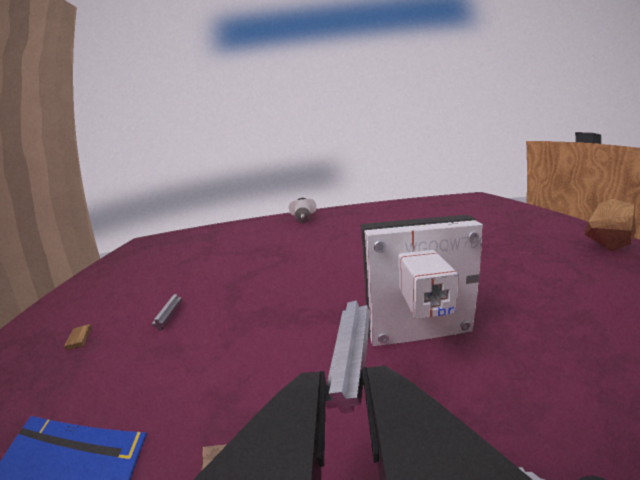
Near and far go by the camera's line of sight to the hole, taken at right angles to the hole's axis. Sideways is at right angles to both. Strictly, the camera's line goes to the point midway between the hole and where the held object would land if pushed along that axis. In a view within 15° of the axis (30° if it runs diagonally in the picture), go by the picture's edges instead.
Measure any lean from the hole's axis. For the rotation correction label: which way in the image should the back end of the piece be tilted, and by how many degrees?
Right, 11.3°

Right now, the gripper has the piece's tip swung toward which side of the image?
Right

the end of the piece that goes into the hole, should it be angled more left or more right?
left

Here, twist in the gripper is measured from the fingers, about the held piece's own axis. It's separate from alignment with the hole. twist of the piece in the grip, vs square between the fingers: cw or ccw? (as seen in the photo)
ccw

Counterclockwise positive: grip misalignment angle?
+16.3°

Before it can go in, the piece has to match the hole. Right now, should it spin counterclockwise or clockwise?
clockwise

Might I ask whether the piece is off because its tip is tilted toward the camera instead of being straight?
Yes

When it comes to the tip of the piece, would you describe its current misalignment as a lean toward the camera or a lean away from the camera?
Toward

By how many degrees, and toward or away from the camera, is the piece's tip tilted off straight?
1.7 degrees, toward the camera.

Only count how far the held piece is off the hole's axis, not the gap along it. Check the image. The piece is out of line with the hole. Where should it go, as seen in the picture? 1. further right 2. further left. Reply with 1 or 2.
1
